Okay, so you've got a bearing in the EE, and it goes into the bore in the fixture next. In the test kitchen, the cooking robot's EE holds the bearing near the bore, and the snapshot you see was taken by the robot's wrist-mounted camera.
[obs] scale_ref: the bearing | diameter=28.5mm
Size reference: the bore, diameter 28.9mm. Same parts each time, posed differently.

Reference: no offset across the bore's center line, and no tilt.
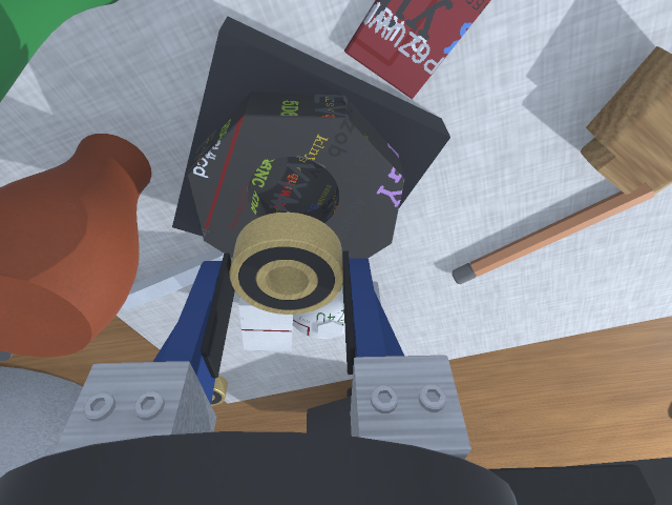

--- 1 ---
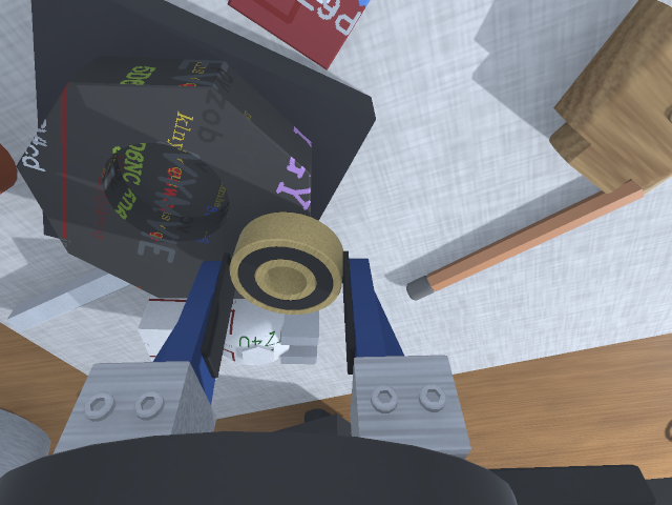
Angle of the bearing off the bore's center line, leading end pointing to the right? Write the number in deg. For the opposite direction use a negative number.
5
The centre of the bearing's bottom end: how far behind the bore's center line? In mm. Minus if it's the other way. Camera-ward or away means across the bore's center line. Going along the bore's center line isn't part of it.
7
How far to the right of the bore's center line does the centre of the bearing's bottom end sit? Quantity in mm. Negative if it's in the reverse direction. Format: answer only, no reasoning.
33

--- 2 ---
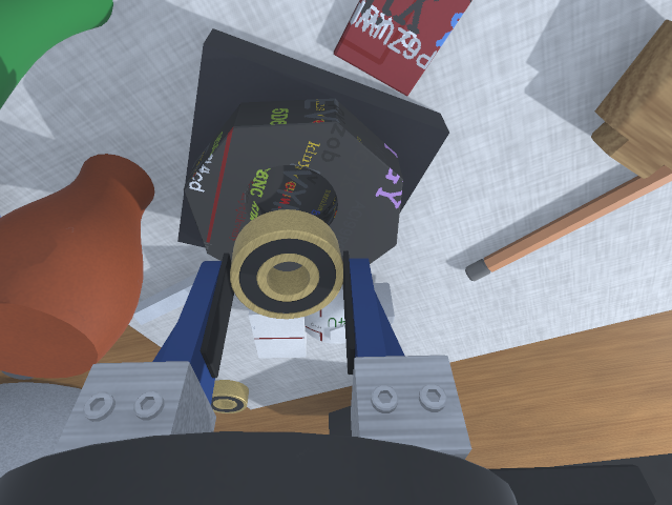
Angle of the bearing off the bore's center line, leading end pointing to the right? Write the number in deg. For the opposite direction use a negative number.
-4
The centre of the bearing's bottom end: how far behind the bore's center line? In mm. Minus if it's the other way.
0
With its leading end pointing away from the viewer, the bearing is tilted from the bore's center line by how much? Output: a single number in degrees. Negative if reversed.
10
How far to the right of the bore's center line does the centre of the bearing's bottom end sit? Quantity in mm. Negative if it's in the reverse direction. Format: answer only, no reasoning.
0

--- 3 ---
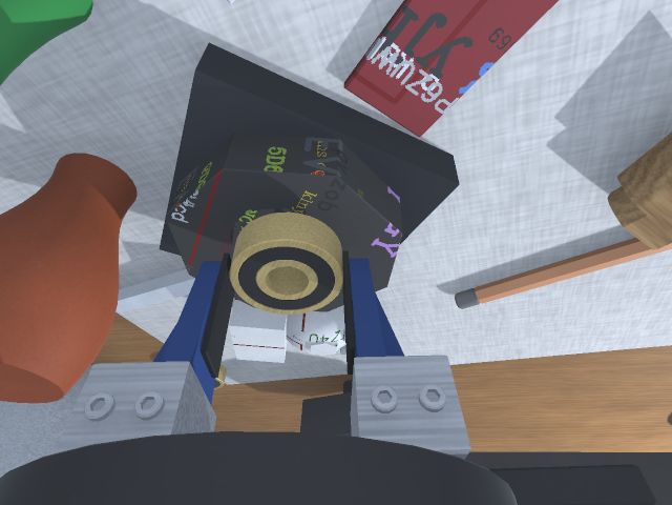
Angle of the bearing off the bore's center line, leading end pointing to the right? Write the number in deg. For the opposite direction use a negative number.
-2
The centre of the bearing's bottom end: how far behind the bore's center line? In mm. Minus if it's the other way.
-5
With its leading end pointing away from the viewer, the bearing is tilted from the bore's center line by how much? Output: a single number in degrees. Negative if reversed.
8
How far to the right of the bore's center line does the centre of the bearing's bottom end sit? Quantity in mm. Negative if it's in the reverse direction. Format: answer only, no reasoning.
3

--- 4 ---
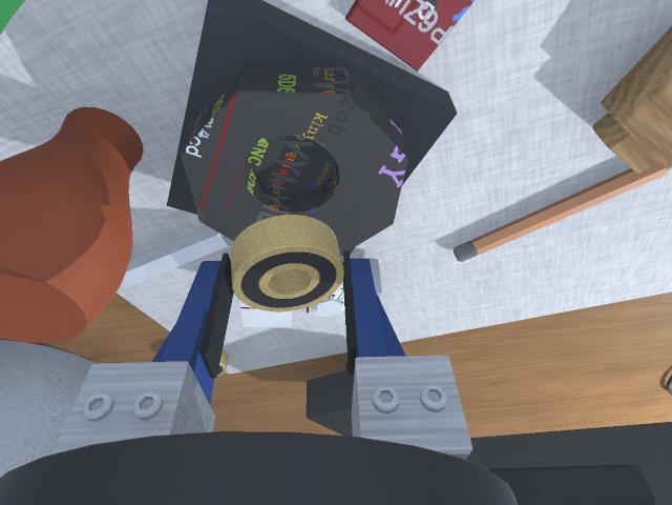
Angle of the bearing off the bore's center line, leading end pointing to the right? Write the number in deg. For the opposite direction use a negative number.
-10
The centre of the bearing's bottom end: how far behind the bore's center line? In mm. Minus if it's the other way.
5
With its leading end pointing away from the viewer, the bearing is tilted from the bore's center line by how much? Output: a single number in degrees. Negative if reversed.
-1
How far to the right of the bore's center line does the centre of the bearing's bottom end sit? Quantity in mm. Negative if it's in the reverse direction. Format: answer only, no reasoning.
0

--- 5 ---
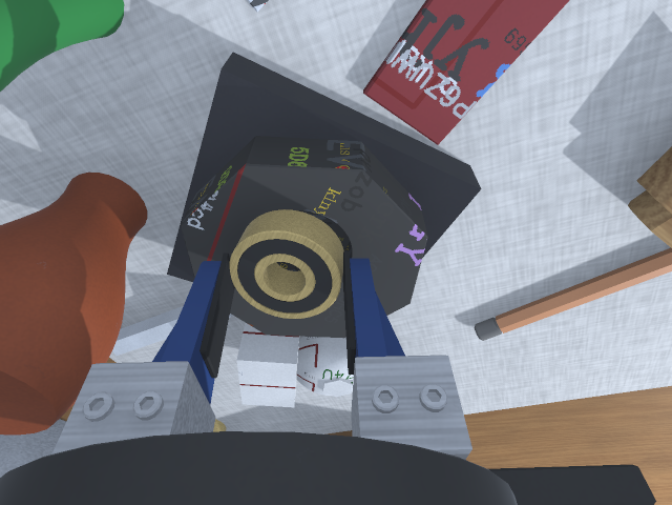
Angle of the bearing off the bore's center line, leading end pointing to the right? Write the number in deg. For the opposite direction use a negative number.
7
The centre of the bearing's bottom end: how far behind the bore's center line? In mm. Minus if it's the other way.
-1
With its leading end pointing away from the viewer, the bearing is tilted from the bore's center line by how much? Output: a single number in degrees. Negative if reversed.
5
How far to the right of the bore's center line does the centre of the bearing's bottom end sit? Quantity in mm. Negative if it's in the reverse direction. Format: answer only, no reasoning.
-2
